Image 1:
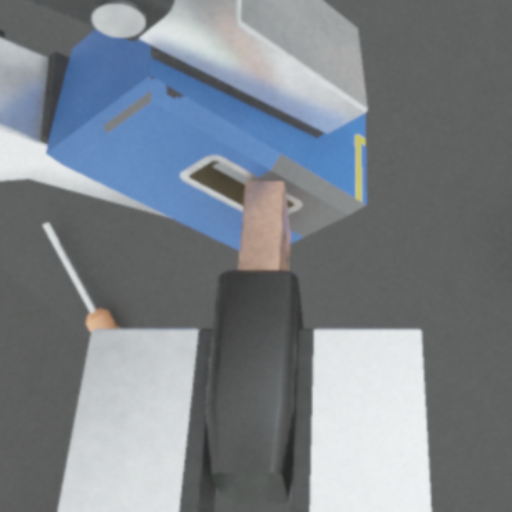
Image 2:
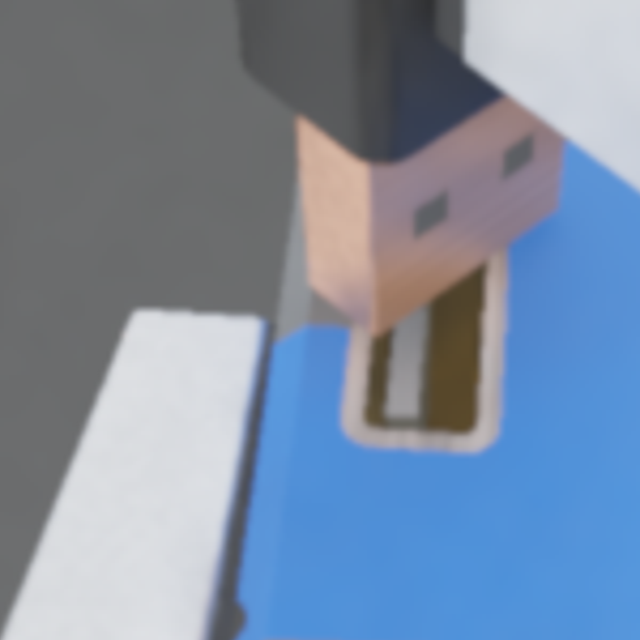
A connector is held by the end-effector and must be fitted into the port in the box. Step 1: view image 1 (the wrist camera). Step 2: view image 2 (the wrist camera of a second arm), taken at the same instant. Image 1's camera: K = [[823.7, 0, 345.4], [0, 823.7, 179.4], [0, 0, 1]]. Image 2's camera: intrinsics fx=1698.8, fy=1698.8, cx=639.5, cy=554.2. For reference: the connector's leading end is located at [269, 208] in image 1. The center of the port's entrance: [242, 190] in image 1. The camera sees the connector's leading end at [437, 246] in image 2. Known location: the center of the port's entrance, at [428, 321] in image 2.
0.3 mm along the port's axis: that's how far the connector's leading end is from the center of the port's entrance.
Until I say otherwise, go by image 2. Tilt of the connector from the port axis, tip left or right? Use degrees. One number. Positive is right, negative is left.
0
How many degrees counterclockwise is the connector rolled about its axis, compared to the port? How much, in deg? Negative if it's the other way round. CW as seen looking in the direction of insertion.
-43
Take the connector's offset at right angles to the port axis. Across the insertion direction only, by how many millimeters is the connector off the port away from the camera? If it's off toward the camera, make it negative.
+4.3 mm
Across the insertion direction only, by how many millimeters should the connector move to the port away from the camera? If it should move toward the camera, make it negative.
-4.3 mm
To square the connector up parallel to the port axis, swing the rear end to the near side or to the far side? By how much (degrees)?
0°
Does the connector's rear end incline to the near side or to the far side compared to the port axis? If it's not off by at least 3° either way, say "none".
none
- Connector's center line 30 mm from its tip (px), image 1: [252, 465]
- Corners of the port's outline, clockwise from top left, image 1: [186, 176], [215, 158], [296, 204], [267, 219]
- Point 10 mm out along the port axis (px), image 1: [236, 267]
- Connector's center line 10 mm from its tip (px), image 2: [439, 81]
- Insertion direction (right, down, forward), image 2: [-0.11, 0.54, 0.84]
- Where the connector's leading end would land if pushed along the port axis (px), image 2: [437, 251]
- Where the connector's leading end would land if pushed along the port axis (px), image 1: [269, 205]
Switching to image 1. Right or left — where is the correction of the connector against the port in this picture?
Left
